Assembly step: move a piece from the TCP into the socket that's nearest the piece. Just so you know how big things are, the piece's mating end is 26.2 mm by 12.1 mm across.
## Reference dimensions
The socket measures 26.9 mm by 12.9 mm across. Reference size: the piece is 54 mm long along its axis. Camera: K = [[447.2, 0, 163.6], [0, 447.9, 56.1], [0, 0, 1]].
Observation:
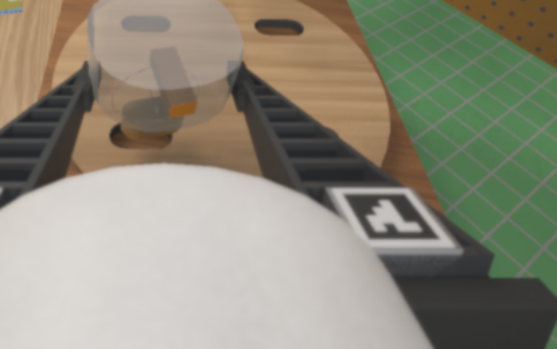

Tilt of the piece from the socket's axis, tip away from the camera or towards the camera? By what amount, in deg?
Away, 1°

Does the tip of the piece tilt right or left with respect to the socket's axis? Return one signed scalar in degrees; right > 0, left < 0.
-4

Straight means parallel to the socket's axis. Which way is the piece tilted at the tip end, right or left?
Left

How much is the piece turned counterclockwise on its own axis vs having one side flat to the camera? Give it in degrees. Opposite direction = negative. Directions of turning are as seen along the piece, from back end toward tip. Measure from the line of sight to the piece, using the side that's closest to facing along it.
21

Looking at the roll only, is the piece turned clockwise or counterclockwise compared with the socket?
Counterclockwise

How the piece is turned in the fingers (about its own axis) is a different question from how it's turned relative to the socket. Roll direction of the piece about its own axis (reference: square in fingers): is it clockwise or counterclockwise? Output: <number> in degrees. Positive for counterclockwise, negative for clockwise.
16

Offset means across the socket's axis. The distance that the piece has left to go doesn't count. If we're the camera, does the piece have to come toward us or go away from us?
away from us

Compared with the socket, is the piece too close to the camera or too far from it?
Too close
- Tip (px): [152, 125]
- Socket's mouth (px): [141, 135]
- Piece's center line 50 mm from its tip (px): [164, 39]
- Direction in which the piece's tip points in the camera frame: [-0.10, 0.69, 0.72]
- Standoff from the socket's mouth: 11.9 mm
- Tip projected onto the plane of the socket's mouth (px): [151, 141]
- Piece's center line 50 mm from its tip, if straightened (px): [154, 37]
